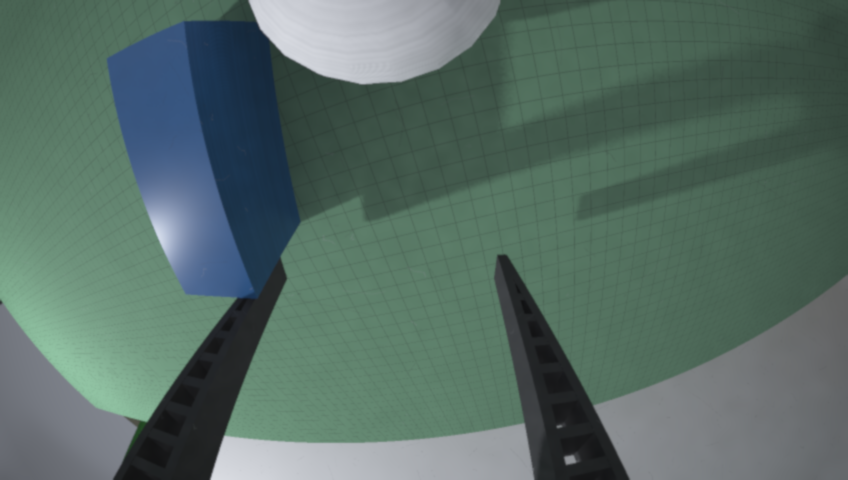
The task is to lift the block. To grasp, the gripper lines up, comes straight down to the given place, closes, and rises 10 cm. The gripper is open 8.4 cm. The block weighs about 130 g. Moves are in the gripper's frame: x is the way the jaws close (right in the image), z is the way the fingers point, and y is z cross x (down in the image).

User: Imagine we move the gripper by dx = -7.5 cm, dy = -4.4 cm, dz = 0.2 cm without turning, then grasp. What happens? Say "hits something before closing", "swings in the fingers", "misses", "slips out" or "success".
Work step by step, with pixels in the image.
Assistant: Open fingertips: (126, 181) and (282, 160)
Their height above the table: 2.1 cm
Way in: clear.
The fingers overlap it by 2.9 cm from their tips.
Width at the pads: 3.3 cm
Once gripped, the pads press on it head-on.
Weight: about 130 g
Center of mass: (214, 154), 0.7 cm horizontally from the middle of where it's gripped
The pads can hold that.
Answer: success

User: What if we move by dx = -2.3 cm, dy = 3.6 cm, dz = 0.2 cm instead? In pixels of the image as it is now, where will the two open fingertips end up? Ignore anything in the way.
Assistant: (264, 321) and (435, 326)

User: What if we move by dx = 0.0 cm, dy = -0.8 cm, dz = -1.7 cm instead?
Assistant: (262, 278) and (507, 278)

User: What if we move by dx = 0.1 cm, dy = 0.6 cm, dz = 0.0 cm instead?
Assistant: (289, 277) and (495, 277)
